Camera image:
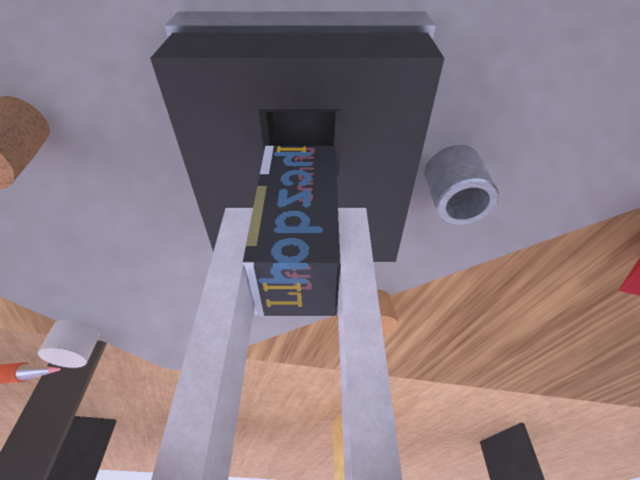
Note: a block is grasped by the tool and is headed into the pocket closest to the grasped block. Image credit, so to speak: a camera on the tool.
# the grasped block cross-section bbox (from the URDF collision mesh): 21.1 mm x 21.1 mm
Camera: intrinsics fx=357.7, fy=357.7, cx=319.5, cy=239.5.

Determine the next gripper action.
It's lined up and straight, so guide it straight in.
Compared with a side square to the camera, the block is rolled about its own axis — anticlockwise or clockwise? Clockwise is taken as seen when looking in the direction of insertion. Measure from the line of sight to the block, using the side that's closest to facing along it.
anticlockwise
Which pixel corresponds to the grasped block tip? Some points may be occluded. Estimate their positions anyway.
(301, 173)
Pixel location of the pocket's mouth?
(301, 146)
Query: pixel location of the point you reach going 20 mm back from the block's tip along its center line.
(299, 215)
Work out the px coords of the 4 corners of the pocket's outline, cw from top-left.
(265, 115), (335, 115), (333, 173), (272, 173)
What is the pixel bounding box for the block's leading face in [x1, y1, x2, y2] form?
[268, 146, 332, 196]
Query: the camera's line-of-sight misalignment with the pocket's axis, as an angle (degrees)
32
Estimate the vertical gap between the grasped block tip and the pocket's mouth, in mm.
16
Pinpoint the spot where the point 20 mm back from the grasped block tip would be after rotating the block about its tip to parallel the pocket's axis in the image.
(299, 214)
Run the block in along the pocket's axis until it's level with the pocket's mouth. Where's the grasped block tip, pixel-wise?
(303, 147)
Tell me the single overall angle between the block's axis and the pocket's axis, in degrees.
1
